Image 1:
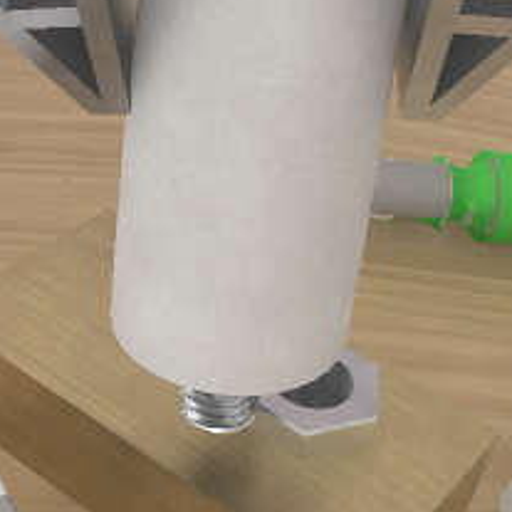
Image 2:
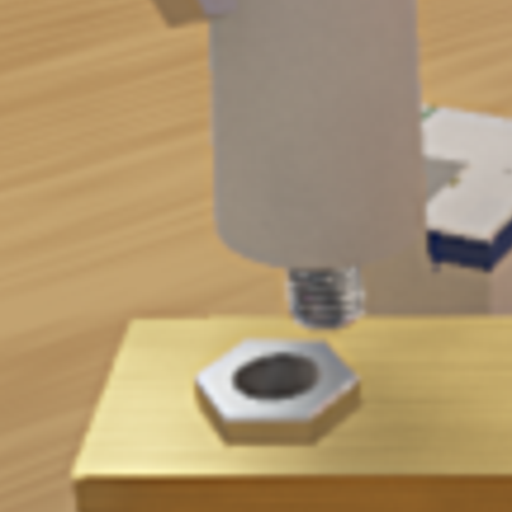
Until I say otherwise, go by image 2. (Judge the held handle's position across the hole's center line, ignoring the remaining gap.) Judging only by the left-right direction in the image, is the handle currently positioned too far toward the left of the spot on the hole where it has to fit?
No

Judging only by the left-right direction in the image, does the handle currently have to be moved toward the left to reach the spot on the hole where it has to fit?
Yes

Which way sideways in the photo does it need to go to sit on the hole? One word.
left

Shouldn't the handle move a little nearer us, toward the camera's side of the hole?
Yes

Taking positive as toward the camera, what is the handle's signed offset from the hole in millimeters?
-13.2 mm

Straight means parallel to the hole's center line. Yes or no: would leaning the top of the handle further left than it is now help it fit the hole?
yes

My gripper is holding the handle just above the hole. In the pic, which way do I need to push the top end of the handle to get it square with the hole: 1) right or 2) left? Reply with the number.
2

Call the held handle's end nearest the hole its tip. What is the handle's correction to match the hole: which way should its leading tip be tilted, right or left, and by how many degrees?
Right, 2 degrees
